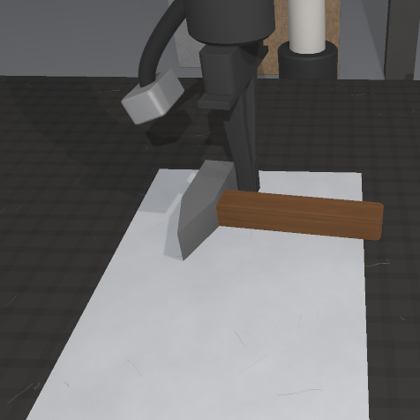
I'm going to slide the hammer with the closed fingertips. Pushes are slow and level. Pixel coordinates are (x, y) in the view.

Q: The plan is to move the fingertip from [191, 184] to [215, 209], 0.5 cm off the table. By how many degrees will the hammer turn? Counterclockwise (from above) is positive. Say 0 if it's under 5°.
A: -10
